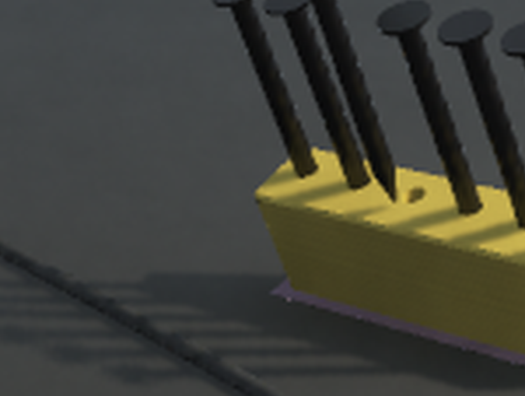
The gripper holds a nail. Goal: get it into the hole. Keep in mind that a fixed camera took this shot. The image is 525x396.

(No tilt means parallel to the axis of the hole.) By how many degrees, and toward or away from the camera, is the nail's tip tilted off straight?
6 degrees, toward the camera.
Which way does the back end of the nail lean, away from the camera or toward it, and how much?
Away from the camera, 6 degrees.
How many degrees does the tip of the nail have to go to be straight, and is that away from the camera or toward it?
6°, away from the camera
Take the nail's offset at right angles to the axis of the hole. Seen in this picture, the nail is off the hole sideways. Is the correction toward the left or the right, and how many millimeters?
Toward the right, 4.3 mm
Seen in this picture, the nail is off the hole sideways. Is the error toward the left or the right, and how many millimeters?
Toward the left, 4.3 mm
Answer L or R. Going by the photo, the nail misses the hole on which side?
L
